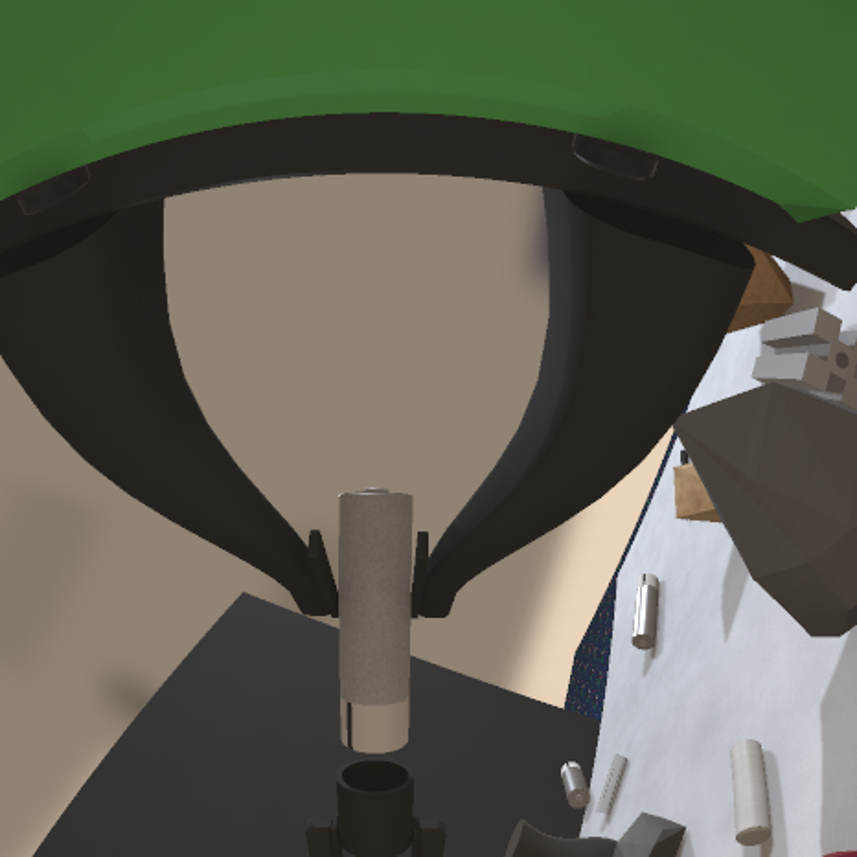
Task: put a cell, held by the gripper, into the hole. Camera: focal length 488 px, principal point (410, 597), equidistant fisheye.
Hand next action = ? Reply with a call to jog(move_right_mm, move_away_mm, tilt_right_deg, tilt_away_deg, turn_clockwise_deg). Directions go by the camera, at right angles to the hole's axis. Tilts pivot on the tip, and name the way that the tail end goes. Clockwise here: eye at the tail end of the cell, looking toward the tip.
jog(0.0, 0.0, 0, 1, 0)
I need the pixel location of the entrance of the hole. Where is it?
(375, 774)
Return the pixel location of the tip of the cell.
(374, 739)
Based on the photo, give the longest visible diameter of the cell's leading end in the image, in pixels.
67
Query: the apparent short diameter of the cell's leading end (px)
28
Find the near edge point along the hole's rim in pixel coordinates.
(375, 791)
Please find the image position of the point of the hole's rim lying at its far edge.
(375, 760)
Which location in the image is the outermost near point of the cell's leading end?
(375, 754)
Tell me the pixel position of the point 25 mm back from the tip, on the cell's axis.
(374, 651)
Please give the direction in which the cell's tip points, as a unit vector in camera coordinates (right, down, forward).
[-0.02, 0.99, 0.15]
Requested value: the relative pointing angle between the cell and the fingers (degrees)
62
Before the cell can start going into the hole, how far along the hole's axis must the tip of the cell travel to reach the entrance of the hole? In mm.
11 mm
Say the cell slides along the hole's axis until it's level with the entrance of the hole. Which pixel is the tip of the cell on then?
(375, 774)
